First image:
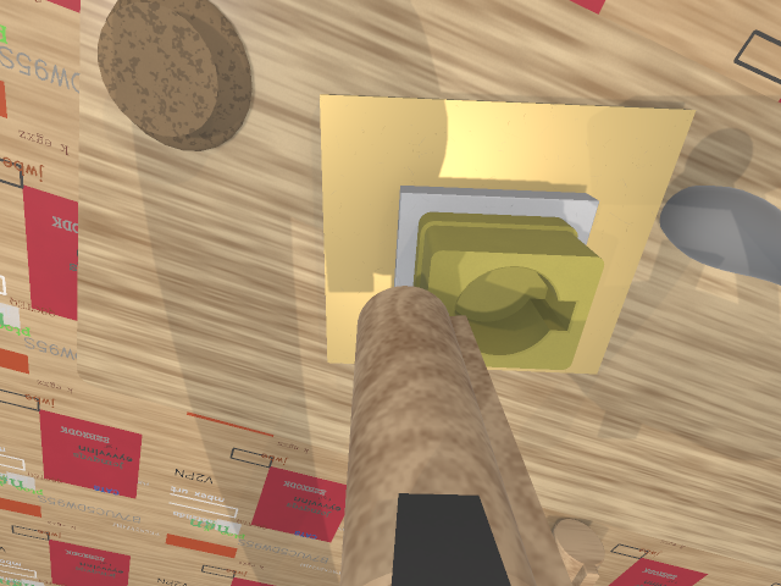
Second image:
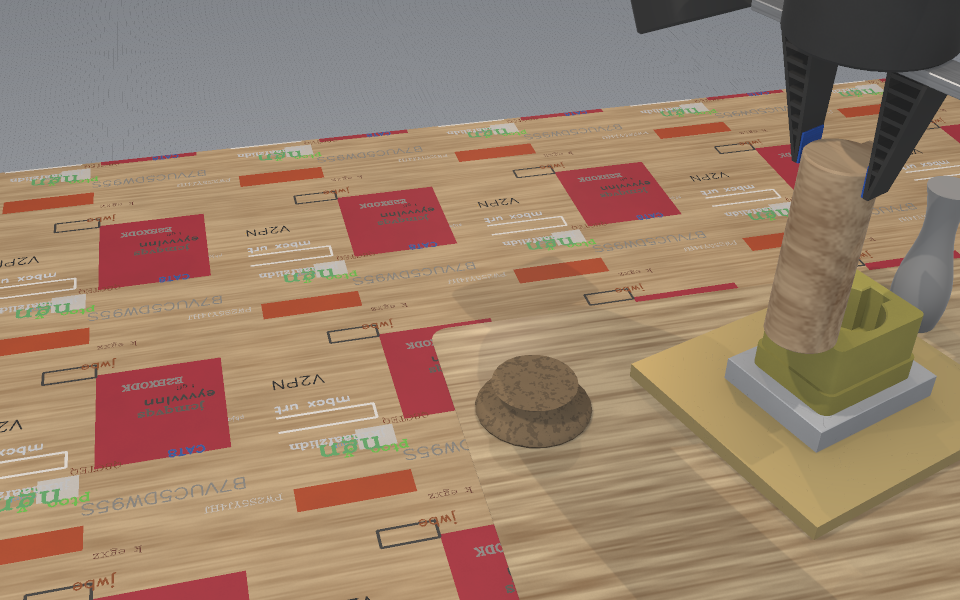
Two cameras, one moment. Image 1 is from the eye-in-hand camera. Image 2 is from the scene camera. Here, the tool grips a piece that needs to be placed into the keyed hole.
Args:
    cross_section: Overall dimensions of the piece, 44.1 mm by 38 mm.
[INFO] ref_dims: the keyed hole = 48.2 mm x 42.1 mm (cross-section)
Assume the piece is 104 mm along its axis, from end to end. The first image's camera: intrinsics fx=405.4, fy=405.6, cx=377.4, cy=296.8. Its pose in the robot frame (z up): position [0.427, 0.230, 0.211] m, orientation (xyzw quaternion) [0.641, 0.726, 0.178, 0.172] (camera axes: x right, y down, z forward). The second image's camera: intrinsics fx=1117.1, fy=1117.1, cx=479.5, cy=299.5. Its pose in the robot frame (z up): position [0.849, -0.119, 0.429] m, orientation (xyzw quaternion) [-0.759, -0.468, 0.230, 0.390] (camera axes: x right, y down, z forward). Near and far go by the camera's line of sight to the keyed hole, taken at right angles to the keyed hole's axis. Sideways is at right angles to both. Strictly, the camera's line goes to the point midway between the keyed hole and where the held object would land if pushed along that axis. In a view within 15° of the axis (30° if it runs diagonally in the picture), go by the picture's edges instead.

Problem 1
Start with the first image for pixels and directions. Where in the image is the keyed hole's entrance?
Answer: [506, 314]

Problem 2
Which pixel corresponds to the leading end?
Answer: [403, 326]

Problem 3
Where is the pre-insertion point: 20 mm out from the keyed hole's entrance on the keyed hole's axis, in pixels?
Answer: [520, 343]

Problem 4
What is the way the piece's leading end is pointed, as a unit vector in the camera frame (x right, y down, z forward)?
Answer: [-0.01, -0.47, 0.88]

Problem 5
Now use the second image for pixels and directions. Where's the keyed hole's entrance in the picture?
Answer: [846, 307]

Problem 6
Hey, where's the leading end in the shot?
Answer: [799, 333]

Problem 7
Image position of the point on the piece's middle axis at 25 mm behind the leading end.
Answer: [809, 294]

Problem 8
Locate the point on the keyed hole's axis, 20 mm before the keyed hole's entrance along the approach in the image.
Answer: [854, 277]

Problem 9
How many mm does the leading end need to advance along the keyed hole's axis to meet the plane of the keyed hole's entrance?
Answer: 3 mm

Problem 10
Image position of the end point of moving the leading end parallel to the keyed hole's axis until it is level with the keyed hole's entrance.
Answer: [798, 337]

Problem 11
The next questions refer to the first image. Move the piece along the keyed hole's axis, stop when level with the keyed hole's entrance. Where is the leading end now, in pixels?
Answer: [403, 322]

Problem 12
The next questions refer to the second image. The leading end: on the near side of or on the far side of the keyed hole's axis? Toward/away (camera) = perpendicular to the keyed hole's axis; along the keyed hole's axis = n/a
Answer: near side

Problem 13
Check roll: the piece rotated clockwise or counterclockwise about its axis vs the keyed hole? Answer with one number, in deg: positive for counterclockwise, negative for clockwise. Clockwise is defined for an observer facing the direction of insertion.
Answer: 3

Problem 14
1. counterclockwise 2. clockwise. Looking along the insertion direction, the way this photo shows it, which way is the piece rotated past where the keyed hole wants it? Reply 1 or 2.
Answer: 1

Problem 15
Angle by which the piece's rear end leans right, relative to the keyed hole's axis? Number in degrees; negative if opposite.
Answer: 1

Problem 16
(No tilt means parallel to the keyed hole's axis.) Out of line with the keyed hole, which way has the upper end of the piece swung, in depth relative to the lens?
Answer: Away from the lens

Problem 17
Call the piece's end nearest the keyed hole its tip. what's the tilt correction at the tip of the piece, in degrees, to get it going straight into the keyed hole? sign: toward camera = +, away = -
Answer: -2°
